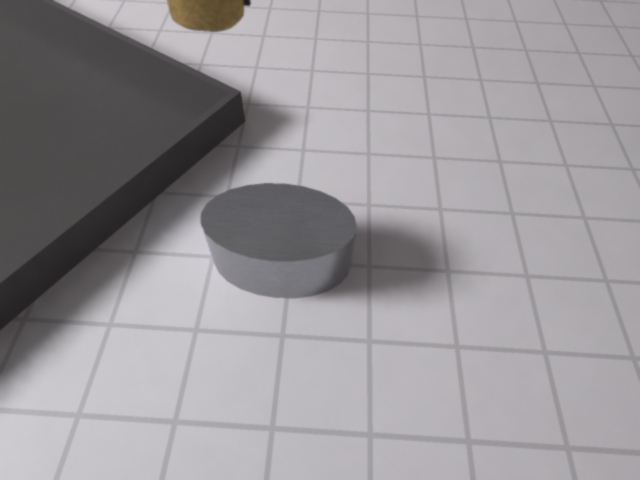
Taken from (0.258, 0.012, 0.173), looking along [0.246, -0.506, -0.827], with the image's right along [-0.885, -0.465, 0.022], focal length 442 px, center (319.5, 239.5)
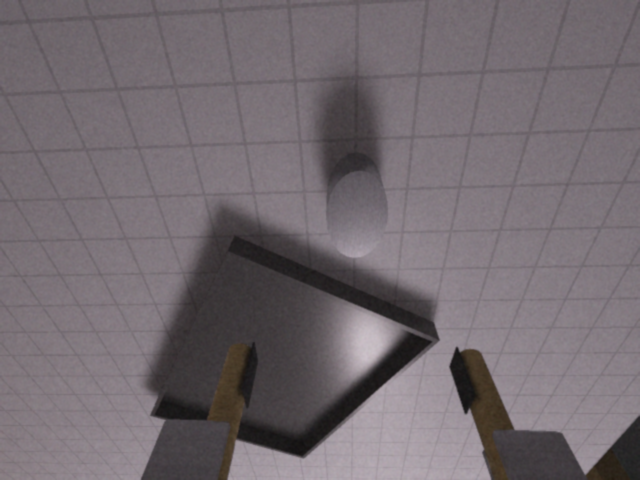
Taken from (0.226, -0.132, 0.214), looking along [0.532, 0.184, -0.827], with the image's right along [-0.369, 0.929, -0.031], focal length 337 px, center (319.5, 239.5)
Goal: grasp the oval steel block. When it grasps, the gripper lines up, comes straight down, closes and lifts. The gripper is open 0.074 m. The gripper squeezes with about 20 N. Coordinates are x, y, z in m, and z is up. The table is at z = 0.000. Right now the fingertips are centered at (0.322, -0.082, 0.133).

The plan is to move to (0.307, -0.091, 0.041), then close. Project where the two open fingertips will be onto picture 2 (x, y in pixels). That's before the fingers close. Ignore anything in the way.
(277, 200) and (406, 202)

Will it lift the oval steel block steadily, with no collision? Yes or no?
No

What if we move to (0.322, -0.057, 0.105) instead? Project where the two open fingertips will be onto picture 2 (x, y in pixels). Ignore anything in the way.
(320, 315) and (481, 319)

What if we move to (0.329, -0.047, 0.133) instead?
(334, 383) and (516, 388)
